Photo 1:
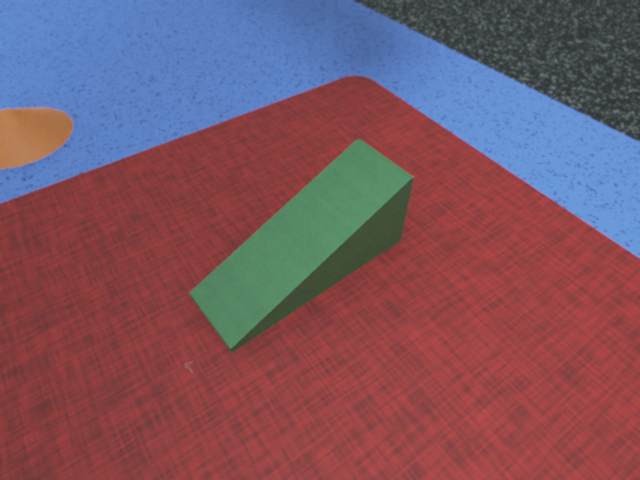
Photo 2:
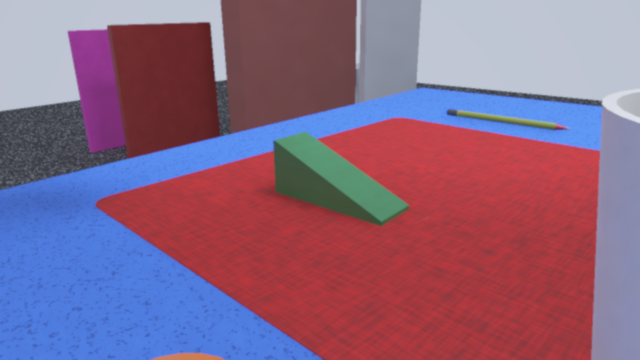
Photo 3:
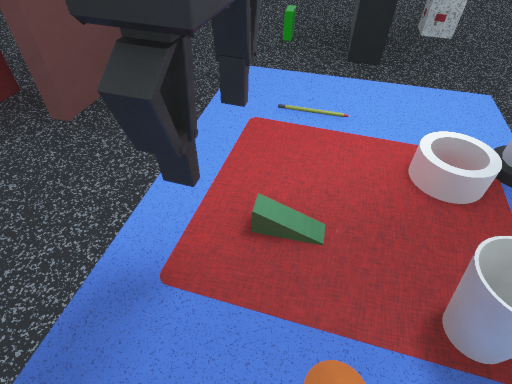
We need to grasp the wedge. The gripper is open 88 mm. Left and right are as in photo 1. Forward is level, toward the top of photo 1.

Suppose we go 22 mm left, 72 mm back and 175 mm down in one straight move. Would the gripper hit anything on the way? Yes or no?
Yes
